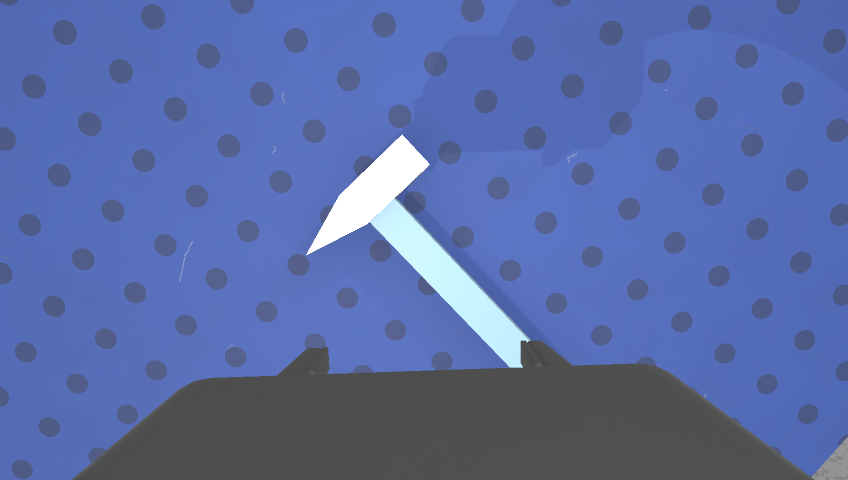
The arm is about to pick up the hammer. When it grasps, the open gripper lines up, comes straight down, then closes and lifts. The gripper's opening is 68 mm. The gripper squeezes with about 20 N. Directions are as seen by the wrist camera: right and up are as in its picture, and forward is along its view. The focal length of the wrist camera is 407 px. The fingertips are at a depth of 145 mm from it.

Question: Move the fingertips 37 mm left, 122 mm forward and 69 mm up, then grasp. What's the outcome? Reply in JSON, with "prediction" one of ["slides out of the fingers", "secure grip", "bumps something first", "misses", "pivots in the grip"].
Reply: {"prediction": "misses"}

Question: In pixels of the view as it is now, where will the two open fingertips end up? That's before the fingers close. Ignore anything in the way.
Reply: [316, 198] and [419, 194]
